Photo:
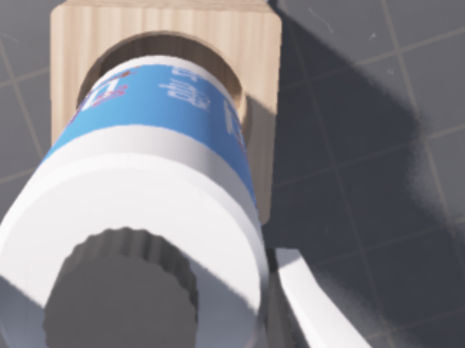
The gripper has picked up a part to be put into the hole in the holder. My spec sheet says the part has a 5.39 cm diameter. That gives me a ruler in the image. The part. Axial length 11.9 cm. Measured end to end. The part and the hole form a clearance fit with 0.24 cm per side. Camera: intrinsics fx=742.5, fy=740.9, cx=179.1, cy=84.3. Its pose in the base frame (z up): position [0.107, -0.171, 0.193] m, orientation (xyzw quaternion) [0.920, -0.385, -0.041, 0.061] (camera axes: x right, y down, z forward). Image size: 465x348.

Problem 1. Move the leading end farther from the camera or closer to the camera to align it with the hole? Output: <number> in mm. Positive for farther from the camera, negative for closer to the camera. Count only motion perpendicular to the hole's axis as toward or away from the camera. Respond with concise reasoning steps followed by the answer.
Leading end at (159, 135), hole at (163, 118)
Gap along the axis ≈ 15.8 mm
Pushed straight in, it lands at (162, 122)
Its miss has a component of 4.9 px farther from the camera
Scale that way ≈ 2.76 px/mm
Offset = 4.9 / 2.76 = 1.8 mm
Final answer: -1.8
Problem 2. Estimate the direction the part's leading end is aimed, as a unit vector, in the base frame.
[0.05, 0.05, -1.00]
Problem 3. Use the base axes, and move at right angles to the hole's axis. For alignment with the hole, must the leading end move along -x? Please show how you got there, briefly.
Move right ≈ 0.3 mm, along [0.54, -0.84, -0.01]
Move farther from the camera ≈ -1.8 mm, along [-0.84, -0.54, -0.07]
x: 0.3 × 0.54 + -1.8 × -0.84 = 1.7 mm
Final answer: no
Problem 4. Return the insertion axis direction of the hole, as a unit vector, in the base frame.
[0.05, 0.05, -1.00]
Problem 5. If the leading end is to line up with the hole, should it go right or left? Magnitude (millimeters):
0.3 mm right
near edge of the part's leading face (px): (174, 62)
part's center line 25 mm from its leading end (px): (154, 158)
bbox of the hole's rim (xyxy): [81, 35, 247, 196]
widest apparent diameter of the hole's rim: 168 px
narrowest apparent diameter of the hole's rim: 160 px
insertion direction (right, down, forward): [0.03, -0.21, 0.98]
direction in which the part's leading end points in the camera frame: [0.03, -0.21, 0.98]
